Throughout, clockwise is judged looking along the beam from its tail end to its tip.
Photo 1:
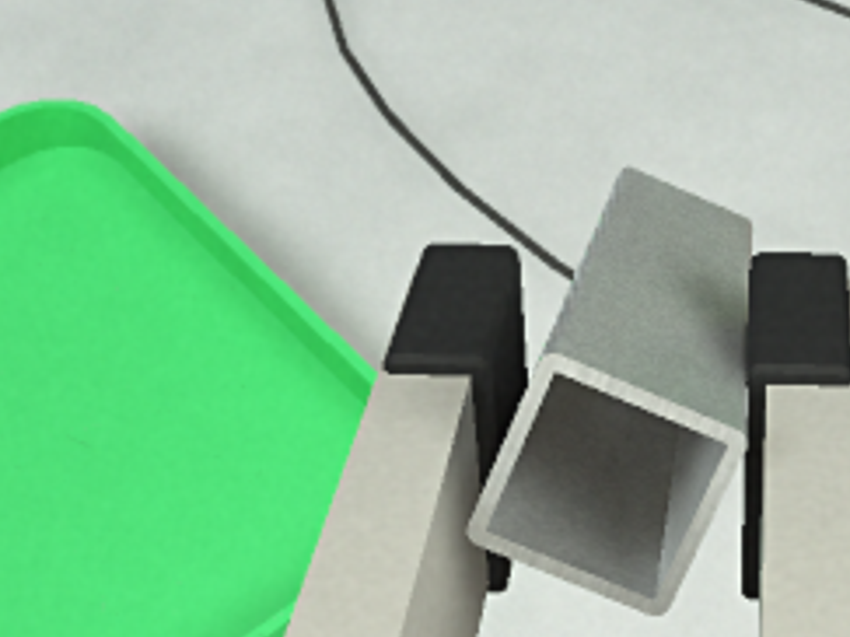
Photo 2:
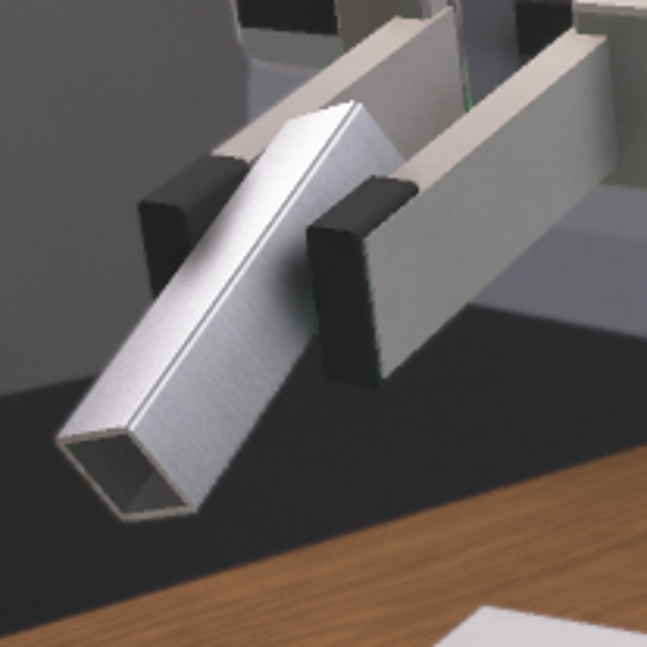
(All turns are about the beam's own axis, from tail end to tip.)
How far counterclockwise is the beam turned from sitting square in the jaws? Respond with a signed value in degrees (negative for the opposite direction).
-22.7
